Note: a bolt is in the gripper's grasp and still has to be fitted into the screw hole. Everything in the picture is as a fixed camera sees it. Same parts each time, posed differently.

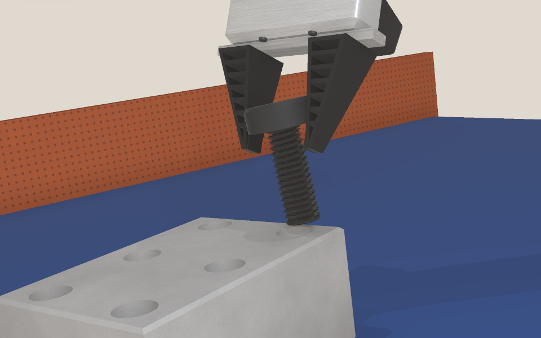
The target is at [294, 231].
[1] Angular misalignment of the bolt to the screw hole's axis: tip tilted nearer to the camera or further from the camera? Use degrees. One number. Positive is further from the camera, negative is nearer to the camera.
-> -4

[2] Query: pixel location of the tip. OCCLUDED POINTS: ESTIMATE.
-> [303, 221]

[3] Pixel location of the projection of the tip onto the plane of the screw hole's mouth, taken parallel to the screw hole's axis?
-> [304, 226]

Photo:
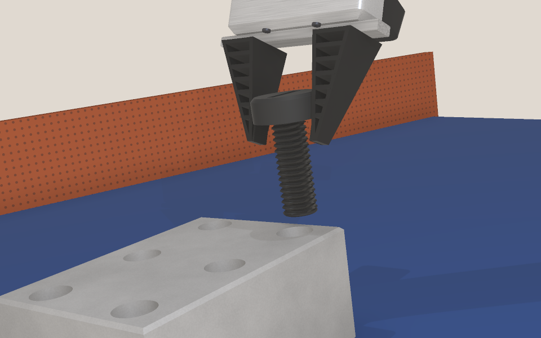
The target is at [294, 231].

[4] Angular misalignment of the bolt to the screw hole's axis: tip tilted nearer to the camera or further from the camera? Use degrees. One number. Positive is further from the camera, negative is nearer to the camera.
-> 0

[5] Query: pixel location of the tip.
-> [300, 212]

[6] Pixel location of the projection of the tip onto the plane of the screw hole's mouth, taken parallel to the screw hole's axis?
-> [302, 224]

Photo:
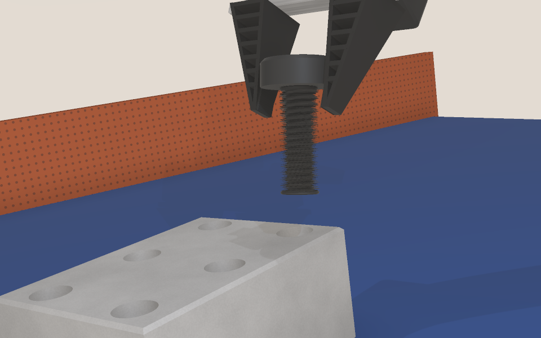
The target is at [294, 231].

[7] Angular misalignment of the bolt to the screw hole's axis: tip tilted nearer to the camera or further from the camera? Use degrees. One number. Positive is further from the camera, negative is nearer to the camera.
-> -9

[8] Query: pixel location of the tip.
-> [299, 194]

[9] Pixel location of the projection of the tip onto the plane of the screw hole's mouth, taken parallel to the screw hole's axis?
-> [306, 245]

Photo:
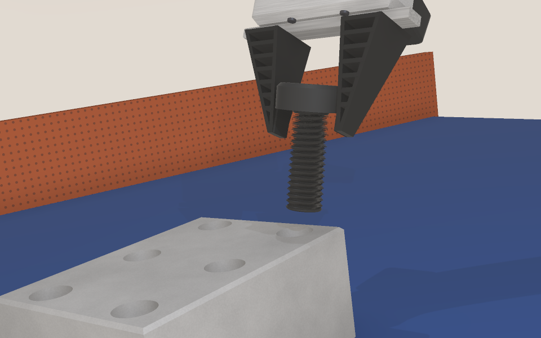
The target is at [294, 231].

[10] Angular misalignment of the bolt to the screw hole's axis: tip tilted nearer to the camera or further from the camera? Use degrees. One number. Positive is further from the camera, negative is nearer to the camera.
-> -3

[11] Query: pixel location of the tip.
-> [303, 209]

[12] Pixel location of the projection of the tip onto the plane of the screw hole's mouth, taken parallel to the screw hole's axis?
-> [306, 230]

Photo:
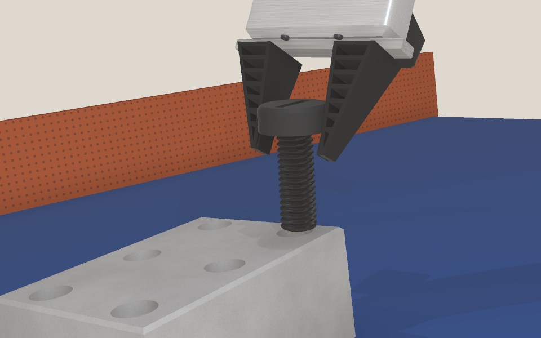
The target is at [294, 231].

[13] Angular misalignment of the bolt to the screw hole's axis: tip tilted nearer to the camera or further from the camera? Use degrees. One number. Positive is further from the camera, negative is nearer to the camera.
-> 3

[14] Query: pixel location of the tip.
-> [298, 226]

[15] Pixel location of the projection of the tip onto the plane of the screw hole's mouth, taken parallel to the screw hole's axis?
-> [299, 231]

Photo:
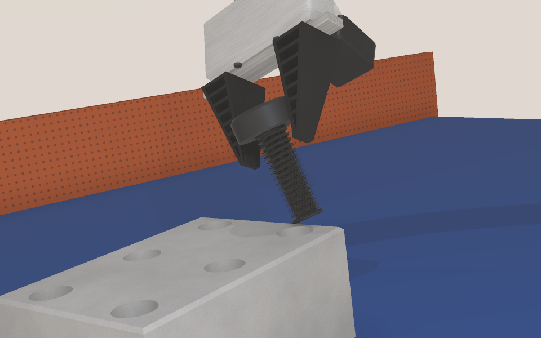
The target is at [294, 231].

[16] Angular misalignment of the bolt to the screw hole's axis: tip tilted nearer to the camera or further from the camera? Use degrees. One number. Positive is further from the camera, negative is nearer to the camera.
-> -13

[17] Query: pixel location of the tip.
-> [308, 217]

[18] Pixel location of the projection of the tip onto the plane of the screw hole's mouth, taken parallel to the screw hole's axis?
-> [309, 223]

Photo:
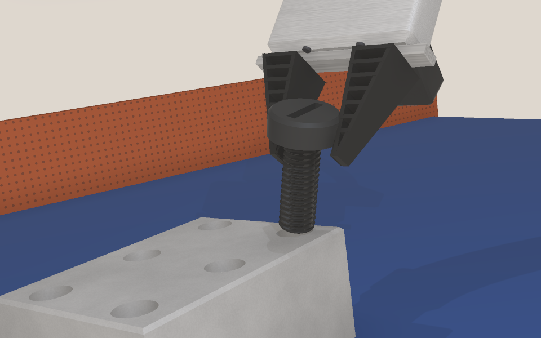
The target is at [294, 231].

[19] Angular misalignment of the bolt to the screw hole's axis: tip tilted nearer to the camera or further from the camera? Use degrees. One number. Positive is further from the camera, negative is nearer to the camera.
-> 16

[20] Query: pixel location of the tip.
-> [296, 225]

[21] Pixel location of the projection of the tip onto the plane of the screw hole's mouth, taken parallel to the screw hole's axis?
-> [297, 230]

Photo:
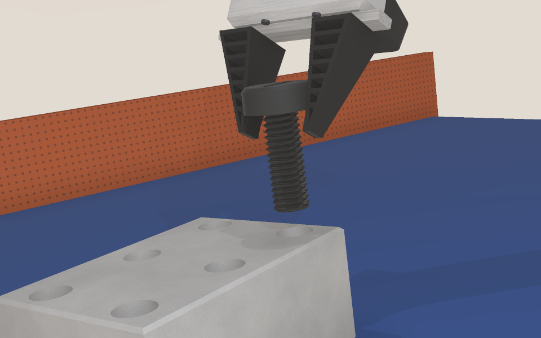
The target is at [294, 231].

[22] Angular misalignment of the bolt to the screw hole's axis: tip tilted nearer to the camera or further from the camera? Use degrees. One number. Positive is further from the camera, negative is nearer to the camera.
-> 0

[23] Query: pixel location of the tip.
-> [291, 207]

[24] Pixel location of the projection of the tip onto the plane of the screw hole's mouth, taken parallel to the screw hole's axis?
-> [294, 231]
